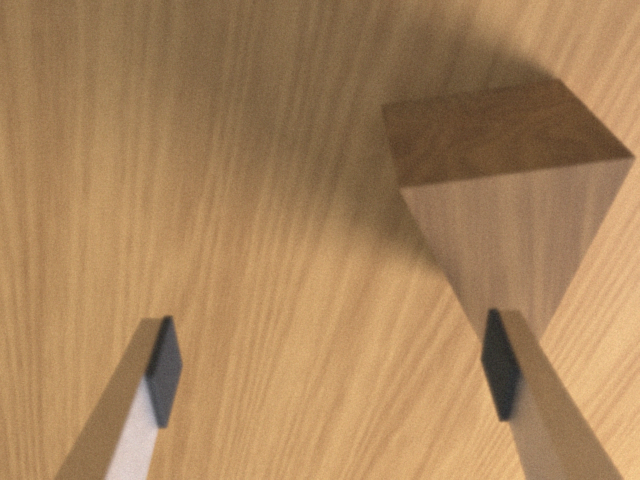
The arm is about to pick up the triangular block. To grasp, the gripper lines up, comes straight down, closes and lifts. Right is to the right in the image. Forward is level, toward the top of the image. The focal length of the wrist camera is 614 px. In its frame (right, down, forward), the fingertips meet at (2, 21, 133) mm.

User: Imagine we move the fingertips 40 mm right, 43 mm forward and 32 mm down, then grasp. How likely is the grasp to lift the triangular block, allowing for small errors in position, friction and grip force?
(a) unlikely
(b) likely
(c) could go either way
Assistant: c

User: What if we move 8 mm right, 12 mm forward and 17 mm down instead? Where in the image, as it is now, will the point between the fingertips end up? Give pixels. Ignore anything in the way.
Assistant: (365, 246)

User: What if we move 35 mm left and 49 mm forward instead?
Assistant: (131, 124)

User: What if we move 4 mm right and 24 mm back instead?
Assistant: (344, 412)

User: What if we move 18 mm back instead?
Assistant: (329, 393)

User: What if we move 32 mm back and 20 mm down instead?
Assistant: (328, 374)

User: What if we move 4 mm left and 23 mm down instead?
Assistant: (312, 274)

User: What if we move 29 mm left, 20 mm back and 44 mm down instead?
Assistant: (228, 285)
